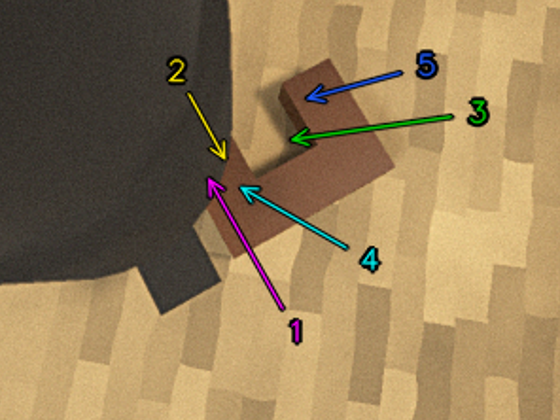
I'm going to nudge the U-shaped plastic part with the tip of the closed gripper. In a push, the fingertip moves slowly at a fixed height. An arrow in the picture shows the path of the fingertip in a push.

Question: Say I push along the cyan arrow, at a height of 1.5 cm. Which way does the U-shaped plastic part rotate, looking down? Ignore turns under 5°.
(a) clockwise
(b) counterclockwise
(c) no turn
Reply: a
